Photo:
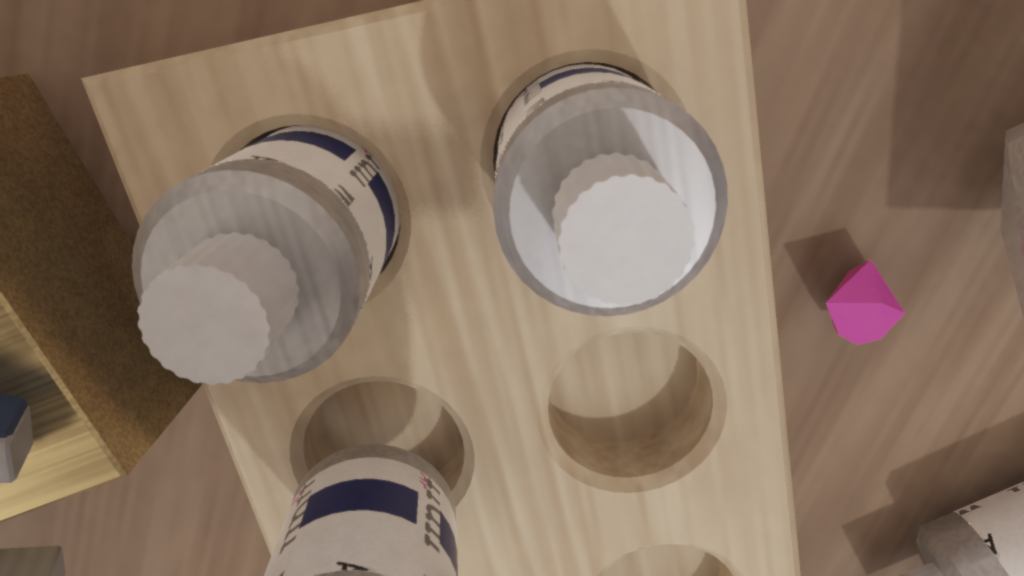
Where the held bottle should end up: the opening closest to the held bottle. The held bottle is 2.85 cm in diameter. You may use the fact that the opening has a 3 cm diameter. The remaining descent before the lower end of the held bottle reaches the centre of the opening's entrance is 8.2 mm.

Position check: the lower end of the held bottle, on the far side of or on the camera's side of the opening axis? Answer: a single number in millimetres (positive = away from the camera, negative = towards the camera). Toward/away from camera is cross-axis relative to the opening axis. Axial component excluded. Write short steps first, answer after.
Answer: Leading end at x=375, y=512, opening at x=382, y=458
Gap along the axis ≈ 8.2 mm
Pushed straight in, it lands at x=382, y=485
Its miss has a component of 25.6 px away from the camera
Scale that way ≈ 4.57 px/mm
Offset = 25.6 / 4.57 = 5.6 mm
So: 5.6
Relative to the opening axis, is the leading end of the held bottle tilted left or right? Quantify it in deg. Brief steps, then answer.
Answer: Leading end at x=375, y=512
10 mm back along its center line: x=369, y=545
If it were straight, that would be at x=364, y=551
The difference has a component of 3.4 px right
At about 6.13 px/mm, that's 3.4 / 6.13 = 0.6 mm
Its back end leans asin(0.6 / 10) = 3° that way, so its leading end points left
So: Left, 3°
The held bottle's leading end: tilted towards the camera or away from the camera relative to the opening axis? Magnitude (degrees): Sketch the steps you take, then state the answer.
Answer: If it were straight, the held bottle would be seen about 38° from end-on
It's seen about 31° from end-on
Its back end leans 38 - 31 = 7° towards the camera, so its leading end points away from the camera
So: Away, 7°
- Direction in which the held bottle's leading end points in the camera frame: [-0.09, -0.25, 0.96]
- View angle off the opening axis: 35°
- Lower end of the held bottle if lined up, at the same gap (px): x=374, y=485
